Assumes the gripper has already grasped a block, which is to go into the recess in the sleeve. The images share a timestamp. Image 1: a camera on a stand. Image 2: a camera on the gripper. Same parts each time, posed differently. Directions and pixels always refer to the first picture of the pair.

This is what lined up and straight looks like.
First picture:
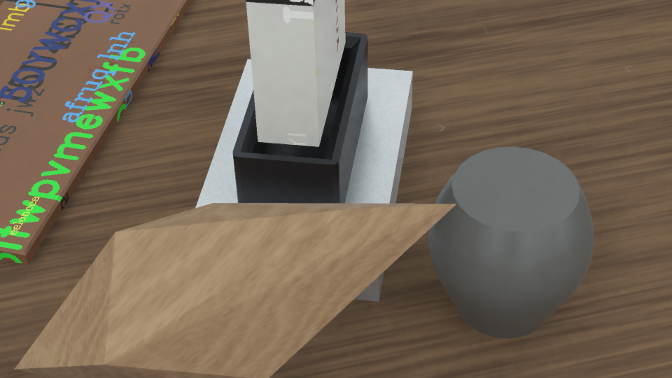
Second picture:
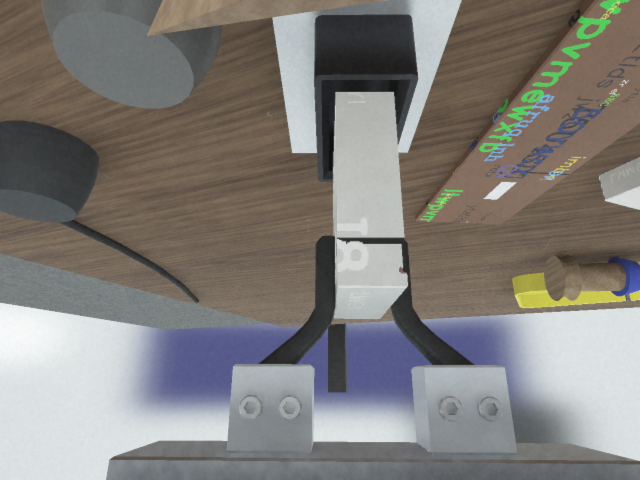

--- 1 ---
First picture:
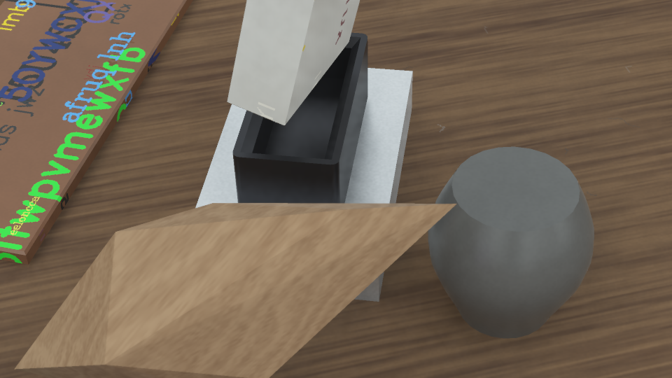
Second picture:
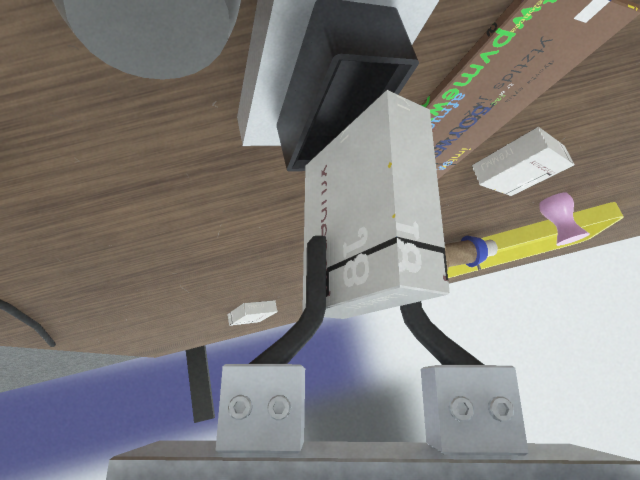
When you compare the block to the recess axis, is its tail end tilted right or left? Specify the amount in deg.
14 degrees right
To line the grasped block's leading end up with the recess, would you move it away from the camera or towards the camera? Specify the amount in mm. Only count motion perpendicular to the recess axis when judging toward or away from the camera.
2 mm away
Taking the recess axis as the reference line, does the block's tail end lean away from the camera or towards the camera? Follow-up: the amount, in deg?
1 degree away
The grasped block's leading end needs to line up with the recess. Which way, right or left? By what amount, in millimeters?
3 mm right

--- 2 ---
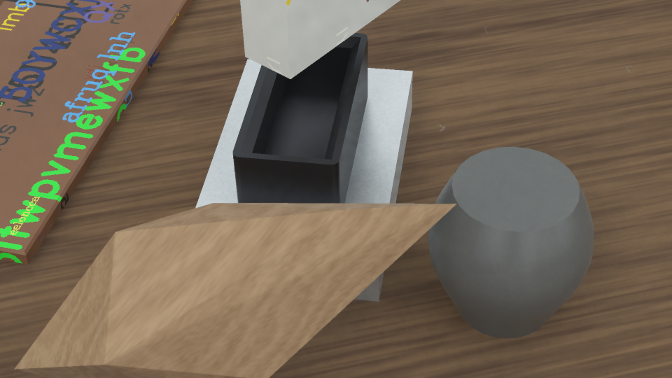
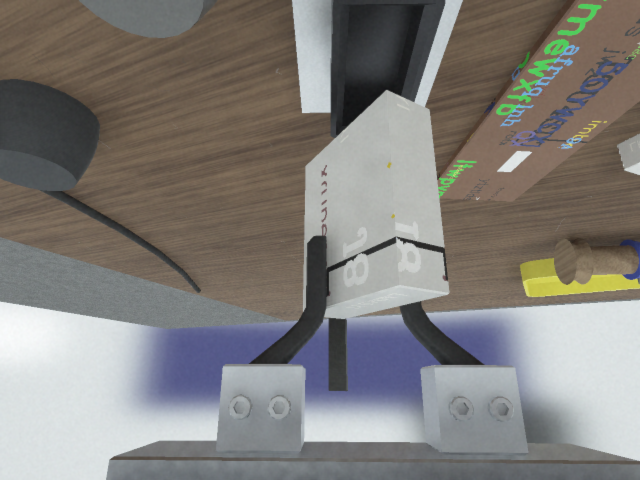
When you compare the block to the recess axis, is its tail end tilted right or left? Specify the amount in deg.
0 degrees
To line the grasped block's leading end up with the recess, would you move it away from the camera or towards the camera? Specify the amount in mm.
10 mm towards
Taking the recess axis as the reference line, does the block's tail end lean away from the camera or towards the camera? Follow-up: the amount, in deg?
0 degrees
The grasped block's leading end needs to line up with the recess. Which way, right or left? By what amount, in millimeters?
5 mm left

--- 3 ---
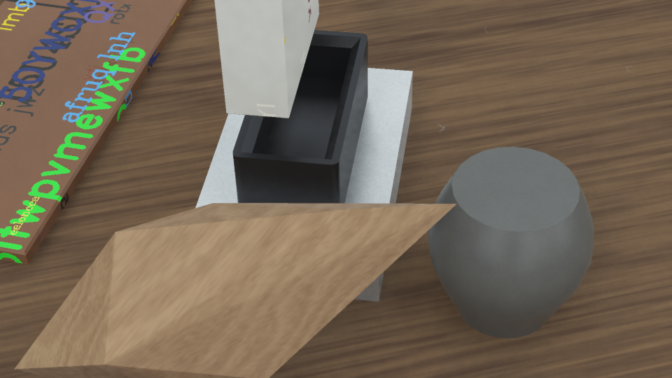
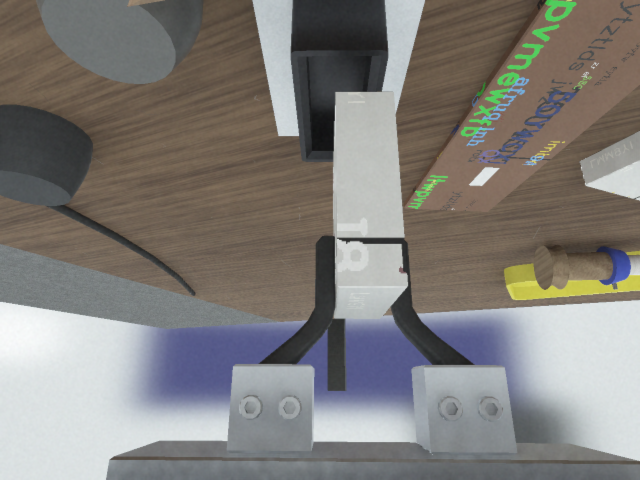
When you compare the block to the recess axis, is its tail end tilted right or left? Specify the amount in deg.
0 degrees
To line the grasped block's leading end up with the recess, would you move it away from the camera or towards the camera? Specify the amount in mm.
1 mm away
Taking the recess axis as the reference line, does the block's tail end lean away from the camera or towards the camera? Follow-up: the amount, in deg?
0 degrees
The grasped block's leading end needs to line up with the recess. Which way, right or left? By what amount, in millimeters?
6 mm right

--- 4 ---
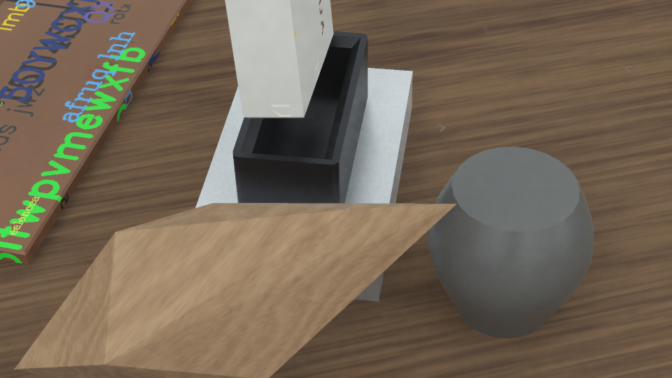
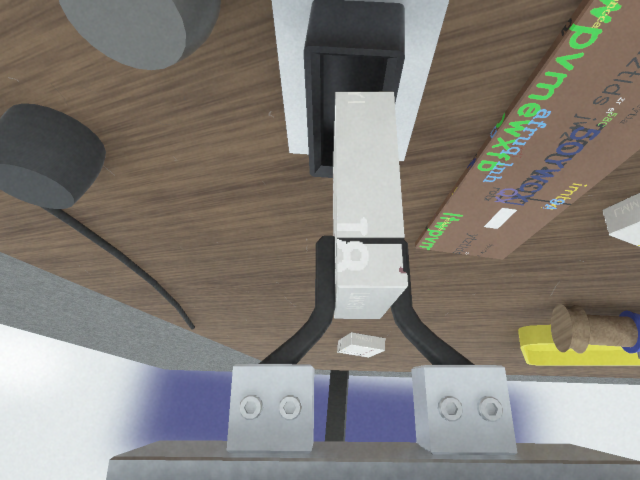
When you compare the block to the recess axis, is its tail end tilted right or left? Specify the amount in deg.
3 degrees left
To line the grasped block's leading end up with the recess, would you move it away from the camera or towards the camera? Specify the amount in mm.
2 mm towards
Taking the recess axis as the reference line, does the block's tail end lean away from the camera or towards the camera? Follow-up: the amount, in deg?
8 degrees away
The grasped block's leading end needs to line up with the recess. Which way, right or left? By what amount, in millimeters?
3 mm right

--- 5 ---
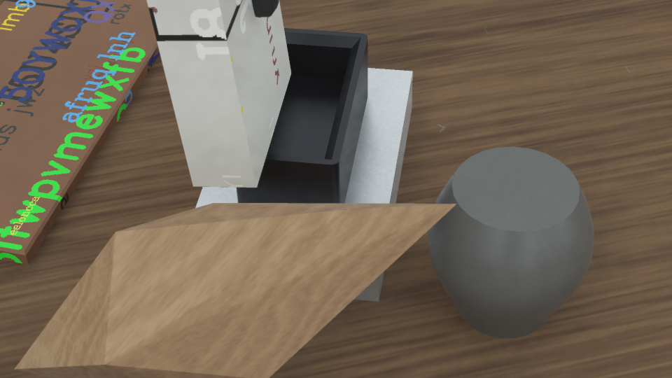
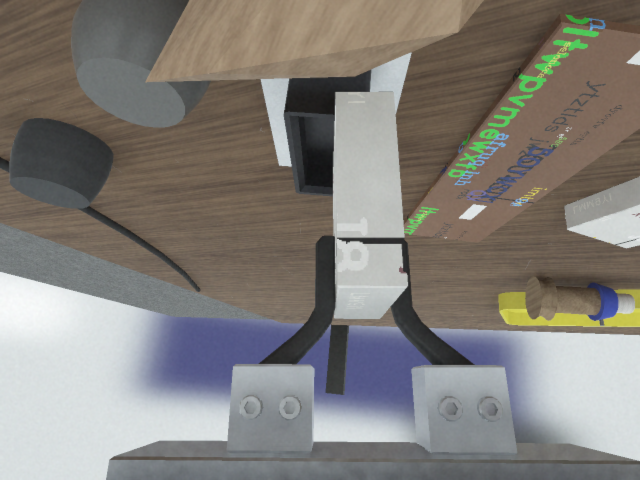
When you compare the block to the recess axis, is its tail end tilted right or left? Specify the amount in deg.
5 degrees left
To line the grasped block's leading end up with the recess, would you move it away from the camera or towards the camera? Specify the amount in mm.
17 mm away
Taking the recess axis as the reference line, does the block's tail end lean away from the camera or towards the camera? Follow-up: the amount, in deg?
1 degree away
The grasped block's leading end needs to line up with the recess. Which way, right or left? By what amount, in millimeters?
14 mm right
